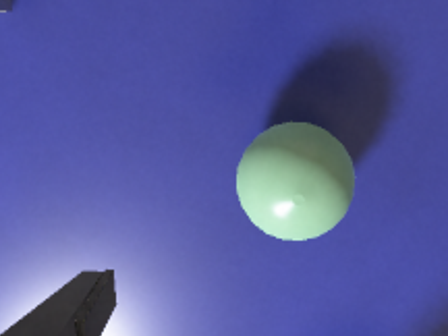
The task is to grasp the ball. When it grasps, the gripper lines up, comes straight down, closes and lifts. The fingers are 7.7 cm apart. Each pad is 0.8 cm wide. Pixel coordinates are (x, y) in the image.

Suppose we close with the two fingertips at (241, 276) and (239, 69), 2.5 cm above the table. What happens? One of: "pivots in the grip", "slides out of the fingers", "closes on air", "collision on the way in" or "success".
slides out of the fingers
